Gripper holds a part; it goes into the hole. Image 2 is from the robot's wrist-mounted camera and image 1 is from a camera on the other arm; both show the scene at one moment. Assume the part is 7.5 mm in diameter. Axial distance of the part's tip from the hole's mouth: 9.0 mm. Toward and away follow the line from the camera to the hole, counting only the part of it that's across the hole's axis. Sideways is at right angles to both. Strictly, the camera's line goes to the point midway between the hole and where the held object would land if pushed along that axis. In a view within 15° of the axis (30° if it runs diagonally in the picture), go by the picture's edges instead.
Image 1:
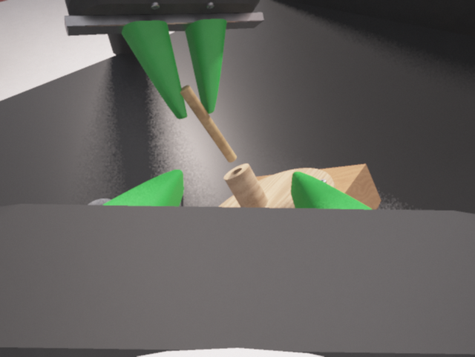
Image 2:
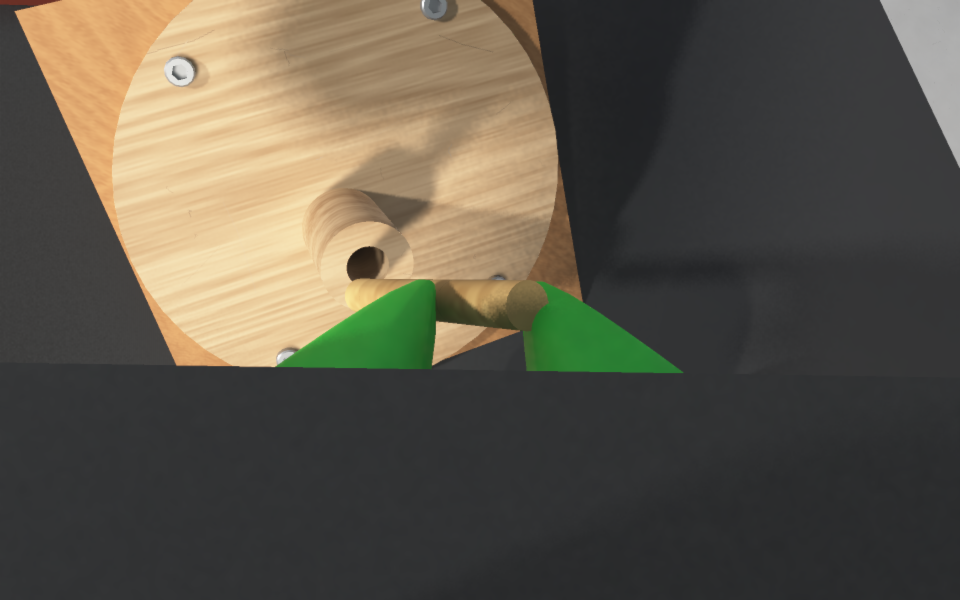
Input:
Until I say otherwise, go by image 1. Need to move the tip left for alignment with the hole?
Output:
yes
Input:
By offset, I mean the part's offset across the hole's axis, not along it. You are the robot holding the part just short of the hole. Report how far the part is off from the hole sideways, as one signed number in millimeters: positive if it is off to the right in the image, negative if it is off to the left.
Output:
+2.0 mm
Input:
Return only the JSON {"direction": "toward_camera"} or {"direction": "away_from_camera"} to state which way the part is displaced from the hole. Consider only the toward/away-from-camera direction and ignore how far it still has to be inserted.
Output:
{"direction": "away_from_camera"}
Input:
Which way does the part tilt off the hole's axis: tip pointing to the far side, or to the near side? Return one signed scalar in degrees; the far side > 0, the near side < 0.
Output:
21
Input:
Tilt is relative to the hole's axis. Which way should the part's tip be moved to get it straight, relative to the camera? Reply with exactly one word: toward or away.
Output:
toward
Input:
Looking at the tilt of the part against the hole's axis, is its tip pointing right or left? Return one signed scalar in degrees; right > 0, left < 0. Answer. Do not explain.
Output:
4
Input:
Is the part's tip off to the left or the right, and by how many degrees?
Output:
The right, 4°
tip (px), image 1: (232, 158)
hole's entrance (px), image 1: (236, 171)
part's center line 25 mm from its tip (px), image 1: (215, 134)
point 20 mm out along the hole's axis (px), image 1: (223, 148)
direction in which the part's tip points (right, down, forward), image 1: [0.45, 0.63, 0.63]
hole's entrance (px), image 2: (368, 266)
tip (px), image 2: (361, 295)
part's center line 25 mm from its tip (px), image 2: (410, 298)
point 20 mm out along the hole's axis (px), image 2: (388, 298)
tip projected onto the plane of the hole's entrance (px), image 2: (353, 281)
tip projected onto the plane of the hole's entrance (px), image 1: (237, 168)
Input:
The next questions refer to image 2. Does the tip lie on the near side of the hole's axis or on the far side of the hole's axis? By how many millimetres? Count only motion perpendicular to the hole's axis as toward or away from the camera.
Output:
far side, 1.4 mm
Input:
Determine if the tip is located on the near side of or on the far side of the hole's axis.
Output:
far side
